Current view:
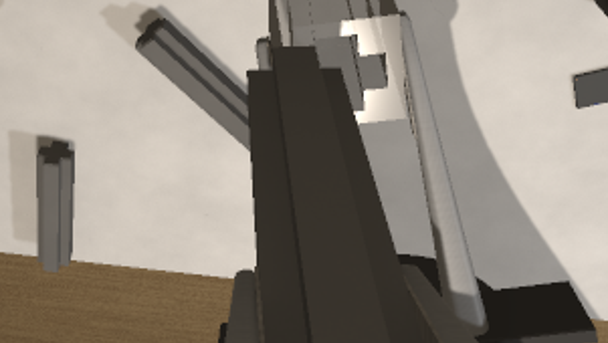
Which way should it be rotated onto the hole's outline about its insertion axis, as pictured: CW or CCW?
CCW

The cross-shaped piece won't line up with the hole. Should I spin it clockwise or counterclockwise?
Spin it 8.5° counterclockwise.

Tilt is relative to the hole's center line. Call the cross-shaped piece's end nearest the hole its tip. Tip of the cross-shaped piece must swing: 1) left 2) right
2

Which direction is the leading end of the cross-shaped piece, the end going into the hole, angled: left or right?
left

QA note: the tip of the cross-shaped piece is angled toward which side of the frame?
Left

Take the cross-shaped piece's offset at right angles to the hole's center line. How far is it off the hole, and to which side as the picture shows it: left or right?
12.5 mm to the left
